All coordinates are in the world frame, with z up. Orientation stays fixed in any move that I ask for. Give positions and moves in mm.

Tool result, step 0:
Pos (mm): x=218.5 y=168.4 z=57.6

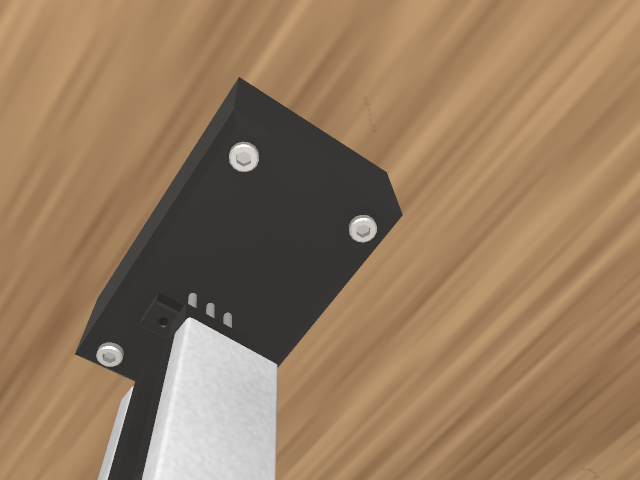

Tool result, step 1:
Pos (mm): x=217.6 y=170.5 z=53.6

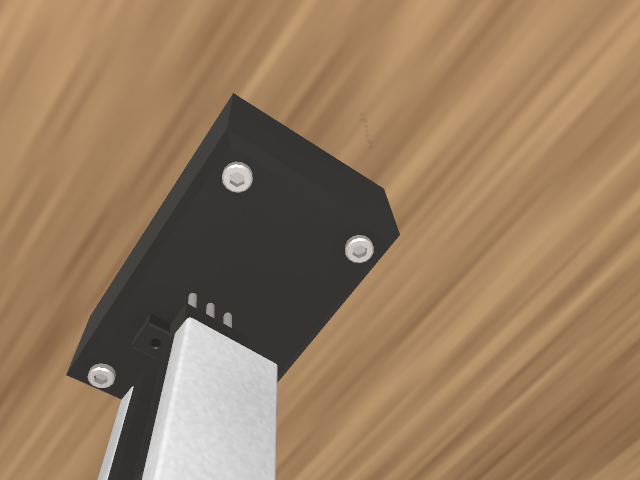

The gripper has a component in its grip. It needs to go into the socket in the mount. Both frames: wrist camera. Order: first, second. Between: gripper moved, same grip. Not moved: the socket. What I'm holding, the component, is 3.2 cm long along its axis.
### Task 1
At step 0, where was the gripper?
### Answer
x=218.5 y=168.4 z=57.6
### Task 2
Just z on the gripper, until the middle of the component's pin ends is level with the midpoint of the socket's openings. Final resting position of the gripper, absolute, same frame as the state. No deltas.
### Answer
x=217.6 y=170.5 z=48.6
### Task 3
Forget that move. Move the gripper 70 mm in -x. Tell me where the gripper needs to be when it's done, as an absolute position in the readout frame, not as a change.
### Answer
x=147.6 y=170.5 z=53.6
